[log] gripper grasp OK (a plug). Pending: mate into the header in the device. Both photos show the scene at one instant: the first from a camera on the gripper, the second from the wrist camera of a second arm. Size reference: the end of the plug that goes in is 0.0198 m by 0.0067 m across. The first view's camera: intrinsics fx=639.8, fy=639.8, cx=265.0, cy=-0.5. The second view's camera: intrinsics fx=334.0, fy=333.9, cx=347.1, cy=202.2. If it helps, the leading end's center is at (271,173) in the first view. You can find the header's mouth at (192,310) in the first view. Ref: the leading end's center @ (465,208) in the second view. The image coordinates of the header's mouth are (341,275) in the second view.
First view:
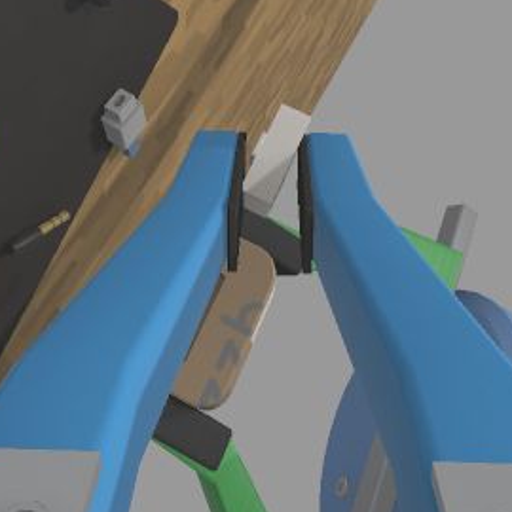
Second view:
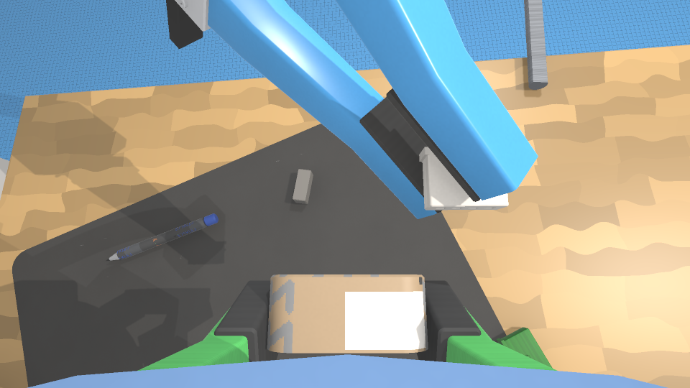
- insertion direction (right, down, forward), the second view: [0.00, 0.97, -0.24]

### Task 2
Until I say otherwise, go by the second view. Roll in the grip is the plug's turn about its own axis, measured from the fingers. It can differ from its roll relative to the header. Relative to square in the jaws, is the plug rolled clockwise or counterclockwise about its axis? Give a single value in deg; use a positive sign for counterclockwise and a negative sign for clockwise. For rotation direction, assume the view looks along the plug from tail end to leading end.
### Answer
-24
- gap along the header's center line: 17.0 mm
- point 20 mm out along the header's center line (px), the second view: (341,201)
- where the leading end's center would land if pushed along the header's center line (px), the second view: (471,275)
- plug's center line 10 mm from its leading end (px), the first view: (274,159)
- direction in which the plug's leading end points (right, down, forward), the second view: [0.01, 0.99, -0.17]
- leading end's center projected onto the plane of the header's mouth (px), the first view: (271,196)
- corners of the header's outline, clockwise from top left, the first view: (200,262), (226,276), (184,363), (156,347)

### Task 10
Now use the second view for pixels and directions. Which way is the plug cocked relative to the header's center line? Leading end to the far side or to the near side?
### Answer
far side

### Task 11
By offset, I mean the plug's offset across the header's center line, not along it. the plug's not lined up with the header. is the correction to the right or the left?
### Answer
to the left

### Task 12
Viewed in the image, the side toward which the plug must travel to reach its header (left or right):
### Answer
Left
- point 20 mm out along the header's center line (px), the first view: (183,294)
